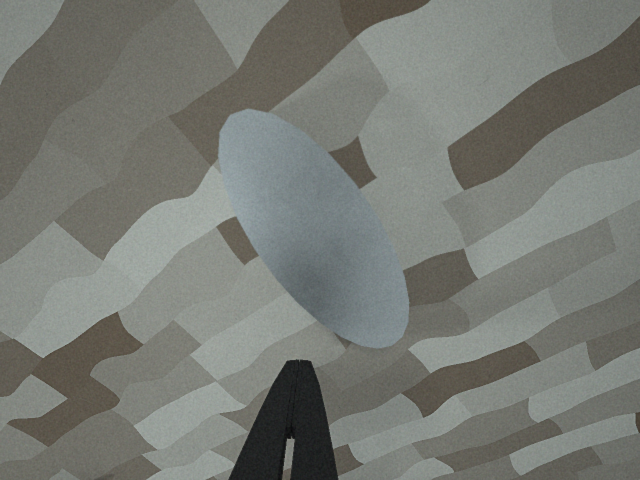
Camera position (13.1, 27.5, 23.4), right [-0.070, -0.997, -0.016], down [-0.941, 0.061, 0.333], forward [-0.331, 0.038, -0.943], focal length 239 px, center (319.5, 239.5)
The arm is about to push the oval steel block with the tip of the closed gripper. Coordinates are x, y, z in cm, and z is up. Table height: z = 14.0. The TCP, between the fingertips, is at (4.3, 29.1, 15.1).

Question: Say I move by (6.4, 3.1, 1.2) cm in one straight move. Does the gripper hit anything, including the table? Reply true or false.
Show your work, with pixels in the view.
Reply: Path of the gripper's tip: (299, 364) to (180, 246)
Height above the table: 1.1 cm to 2.3 cm
Nothing is in the way.
Answer: false
